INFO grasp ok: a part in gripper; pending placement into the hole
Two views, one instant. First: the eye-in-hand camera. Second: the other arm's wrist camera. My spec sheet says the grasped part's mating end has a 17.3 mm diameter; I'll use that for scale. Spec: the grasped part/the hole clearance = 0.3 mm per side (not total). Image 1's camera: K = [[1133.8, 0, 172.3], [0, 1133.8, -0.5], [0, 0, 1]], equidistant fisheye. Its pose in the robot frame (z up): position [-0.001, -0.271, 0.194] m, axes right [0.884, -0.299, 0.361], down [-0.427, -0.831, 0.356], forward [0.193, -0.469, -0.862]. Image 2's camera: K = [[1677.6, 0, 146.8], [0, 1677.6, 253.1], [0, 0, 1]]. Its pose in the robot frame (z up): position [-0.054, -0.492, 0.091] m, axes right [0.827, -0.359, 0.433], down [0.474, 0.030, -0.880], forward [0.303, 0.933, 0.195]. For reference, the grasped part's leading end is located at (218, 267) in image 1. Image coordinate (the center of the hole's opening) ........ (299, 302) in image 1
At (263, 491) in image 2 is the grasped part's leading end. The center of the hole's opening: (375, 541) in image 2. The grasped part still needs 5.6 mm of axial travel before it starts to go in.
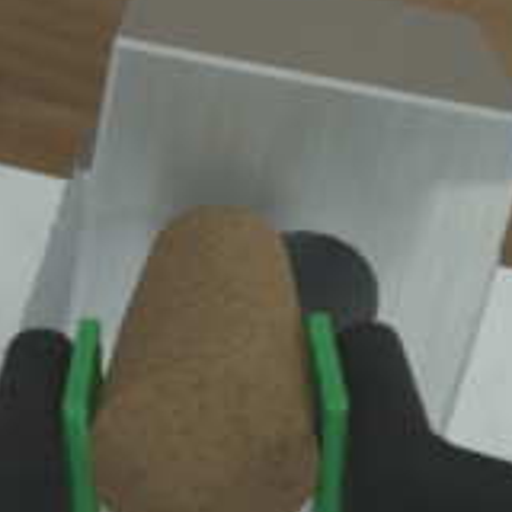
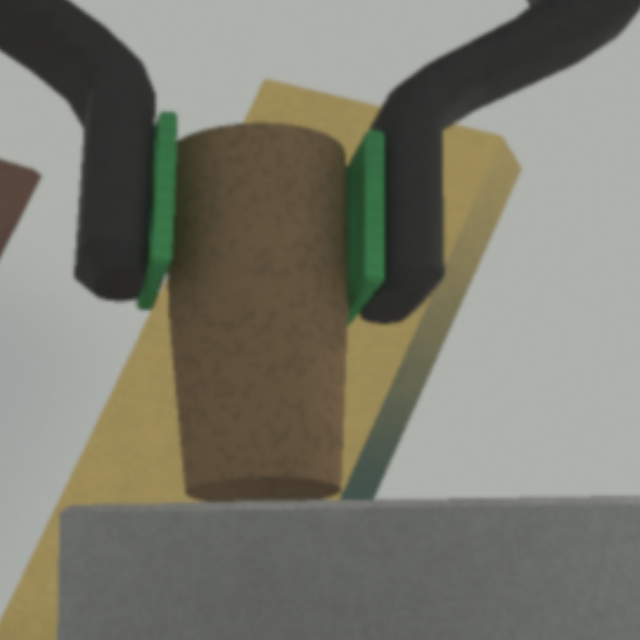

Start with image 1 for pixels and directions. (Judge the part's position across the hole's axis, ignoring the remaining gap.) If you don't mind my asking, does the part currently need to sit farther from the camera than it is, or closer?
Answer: farther
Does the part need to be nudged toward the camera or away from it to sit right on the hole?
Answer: Away from it
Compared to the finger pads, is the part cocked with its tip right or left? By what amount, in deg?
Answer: Right, 3°
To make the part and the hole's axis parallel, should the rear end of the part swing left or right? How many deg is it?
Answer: 0°
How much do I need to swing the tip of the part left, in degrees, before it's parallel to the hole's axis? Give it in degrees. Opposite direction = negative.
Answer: 0
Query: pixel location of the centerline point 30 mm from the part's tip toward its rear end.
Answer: (203, 439)
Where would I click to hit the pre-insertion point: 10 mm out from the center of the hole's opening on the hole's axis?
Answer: (302, 349)
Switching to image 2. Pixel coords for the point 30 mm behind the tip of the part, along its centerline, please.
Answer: (254, 191)
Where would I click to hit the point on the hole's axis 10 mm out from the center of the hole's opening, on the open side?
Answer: (370, 431)
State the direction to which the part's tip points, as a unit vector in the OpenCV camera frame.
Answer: [0.01, 0.95, -0.32]
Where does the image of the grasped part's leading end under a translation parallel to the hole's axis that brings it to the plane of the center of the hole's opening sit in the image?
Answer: (264, 552)
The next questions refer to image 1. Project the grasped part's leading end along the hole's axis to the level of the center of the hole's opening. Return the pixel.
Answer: (220, 243)
